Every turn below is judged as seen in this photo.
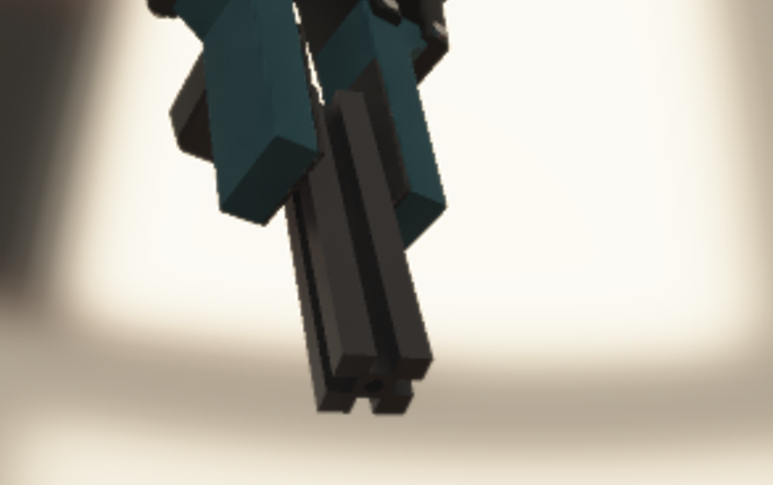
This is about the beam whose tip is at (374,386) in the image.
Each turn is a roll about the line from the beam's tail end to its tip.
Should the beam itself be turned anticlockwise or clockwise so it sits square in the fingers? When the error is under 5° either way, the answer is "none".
clockwise

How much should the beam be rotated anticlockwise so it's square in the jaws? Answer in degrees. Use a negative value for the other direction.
-18
